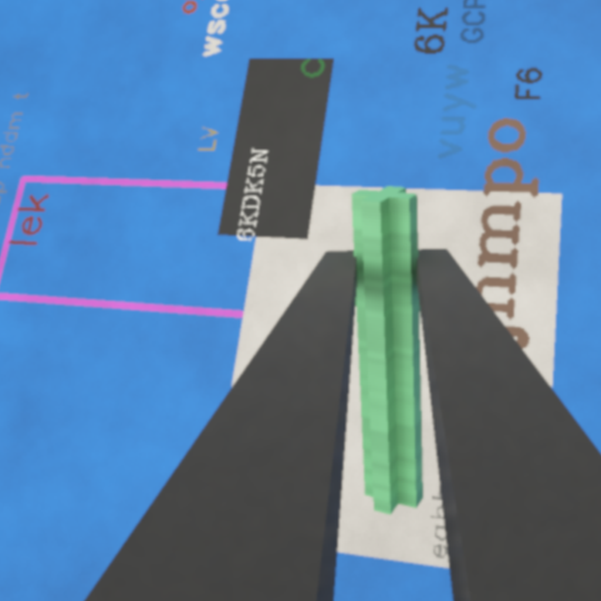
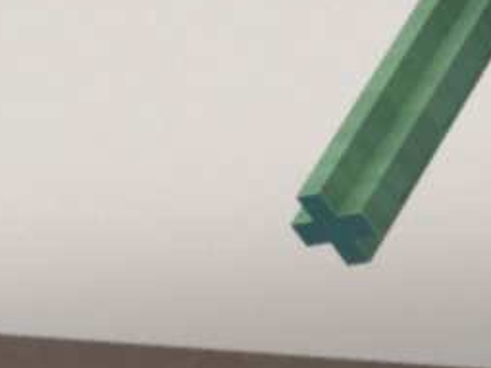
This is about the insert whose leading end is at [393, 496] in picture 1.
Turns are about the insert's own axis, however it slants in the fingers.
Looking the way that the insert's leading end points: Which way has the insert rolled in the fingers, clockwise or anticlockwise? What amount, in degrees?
Clockwise, 25°
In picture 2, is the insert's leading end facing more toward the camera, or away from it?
Toward
